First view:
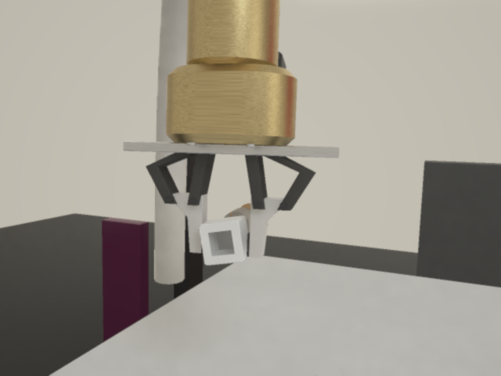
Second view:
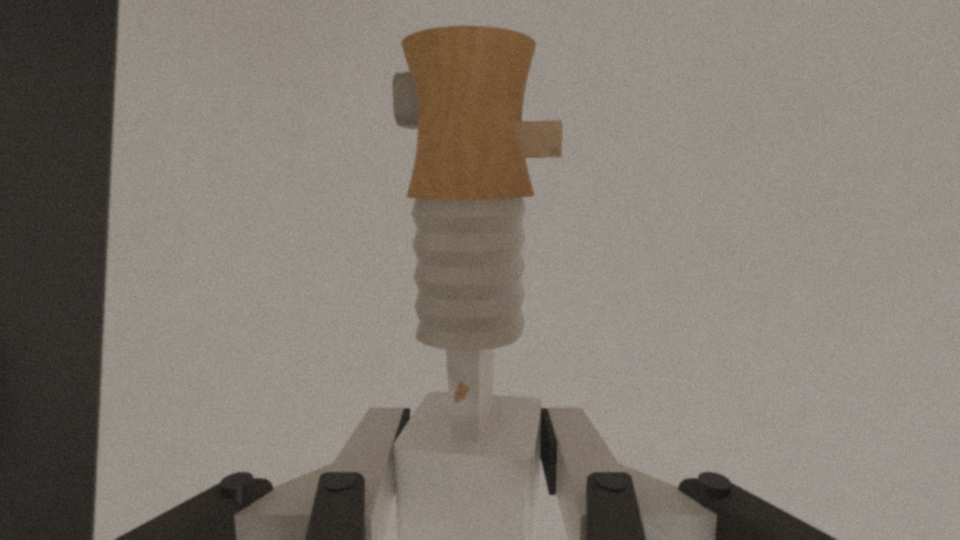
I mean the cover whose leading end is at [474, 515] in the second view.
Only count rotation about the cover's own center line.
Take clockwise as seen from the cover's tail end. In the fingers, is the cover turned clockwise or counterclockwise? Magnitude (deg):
clockwise, 10.3°
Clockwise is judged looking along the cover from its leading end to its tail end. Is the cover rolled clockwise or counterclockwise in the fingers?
counterclockwise
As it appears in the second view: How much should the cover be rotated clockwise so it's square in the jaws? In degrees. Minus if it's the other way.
-10.3
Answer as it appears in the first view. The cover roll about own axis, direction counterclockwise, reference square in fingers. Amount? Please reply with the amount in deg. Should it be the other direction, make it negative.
10.3
